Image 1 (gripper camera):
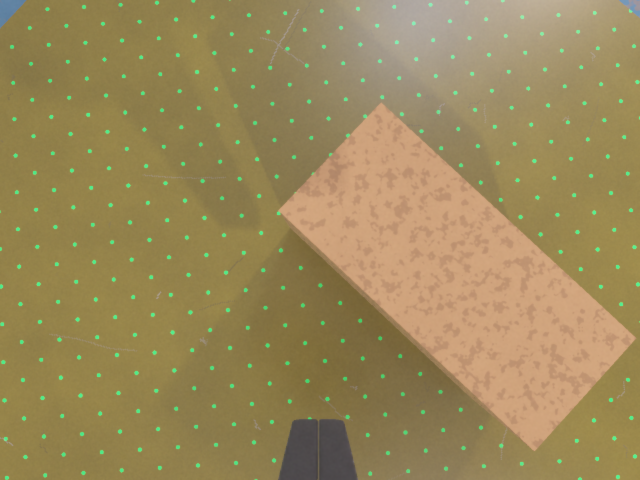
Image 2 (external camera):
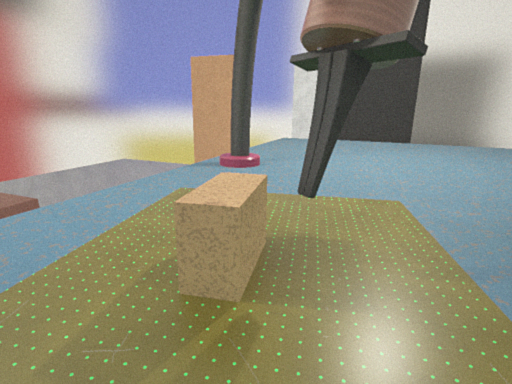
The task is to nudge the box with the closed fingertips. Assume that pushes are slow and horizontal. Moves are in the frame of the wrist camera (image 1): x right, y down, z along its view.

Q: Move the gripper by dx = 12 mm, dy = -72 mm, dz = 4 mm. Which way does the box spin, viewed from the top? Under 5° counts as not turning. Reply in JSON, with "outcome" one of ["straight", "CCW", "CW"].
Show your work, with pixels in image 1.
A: The push goes from (318, 427) to (360, 169).
In image 1, it goes mostly up.
The center of mass is at (431, 273). Projected to the push's height, it's at (452, 273).
The push's line passes left of the center of mass.
Pushing up, left of the center of mass, turns it clockwise.
Answer: {"outcome": "CW"}
